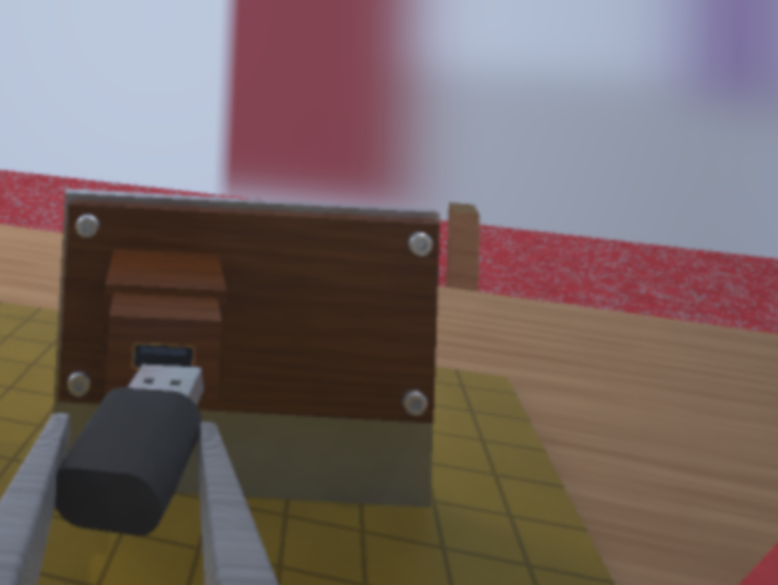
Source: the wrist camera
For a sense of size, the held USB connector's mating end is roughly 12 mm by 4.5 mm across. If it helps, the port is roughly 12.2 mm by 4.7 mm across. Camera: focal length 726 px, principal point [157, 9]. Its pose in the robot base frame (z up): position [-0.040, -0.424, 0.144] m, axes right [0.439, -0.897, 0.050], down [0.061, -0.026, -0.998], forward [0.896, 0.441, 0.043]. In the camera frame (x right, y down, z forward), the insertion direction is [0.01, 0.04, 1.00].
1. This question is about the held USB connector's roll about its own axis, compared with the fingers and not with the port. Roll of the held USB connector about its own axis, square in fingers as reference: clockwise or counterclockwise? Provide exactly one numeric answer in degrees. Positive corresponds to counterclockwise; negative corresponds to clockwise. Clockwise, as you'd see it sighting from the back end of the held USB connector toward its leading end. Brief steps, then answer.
Across its leading end, its midline runs from [143, 375] to [202, 378]
Square in the fingers, that would run from [143, 369] to [202, 384]
So it's rolled about 10° counterclockwise
Answer: 10
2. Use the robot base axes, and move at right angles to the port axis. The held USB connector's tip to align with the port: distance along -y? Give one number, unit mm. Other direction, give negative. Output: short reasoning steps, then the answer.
Move right ≈ -1.8 mm, along [0.43, -0.90, 0.05]
Move farther from the camera ≈ 0.7 mm, along [0.02, -0.05, -1.00]
y: -1.8 × -0.9 + 0.7 × -0.05 = 1.6 mm
Answer: -1.6
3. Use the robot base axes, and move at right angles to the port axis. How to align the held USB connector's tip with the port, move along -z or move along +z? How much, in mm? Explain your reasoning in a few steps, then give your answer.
Move right ≈ -1.8 mm, along [0.43, -0.90, 0.05]
Move farther from the camera ≈ 0.7 mm, along [0.02, -0.05, -1.00]
z: -1.8 × 0.05 + 0.7 × -1.0 = -0.8 mm
Answer: -z, 0.8 mm
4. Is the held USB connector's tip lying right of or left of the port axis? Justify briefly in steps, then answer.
Leading end at [172, 377], port at [163, 357]
Gap along the axis ≈ 10.6 mm
Pushed straight in, it lands at [172, 353]
Its miss has a component of 8.9 px right
Scale that way ≈ 4.84 px/mm
Offset = 8.9 / 4.84 = 1.8 mm
Answer: right
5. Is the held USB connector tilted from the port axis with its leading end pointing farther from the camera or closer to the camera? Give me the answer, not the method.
closer
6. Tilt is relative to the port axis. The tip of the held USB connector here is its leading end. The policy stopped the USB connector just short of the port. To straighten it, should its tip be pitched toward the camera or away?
Its tip should be pitched away from the camera.
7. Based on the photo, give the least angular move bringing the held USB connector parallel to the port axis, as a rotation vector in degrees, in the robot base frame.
[-3, 6, 18]
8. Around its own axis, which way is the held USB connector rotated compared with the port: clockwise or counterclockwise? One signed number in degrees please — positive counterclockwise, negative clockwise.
9
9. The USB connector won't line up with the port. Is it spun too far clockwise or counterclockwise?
It's spun 9° too far counterclockwise.
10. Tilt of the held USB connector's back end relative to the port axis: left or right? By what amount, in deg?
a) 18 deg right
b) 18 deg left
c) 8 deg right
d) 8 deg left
b
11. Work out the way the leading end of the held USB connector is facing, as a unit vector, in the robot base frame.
[0.98, 0.13, 0.12]
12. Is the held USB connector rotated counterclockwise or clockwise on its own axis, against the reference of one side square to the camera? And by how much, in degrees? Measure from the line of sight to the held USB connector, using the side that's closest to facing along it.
counterclockwise, 34 deg
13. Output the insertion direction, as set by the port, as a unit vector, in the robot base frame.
[0.90, 0.43, 0.00]
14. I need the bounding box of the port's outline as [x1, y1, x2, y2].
[133, 343, 193, 370]
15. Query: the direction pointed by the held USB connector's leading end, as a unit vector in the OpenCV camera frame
[0.32, -0.07, 0.95]
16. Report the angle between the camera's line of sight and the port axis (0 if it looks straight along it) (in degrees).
23 deg
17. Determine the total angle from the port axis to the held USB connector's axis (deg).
19 deg
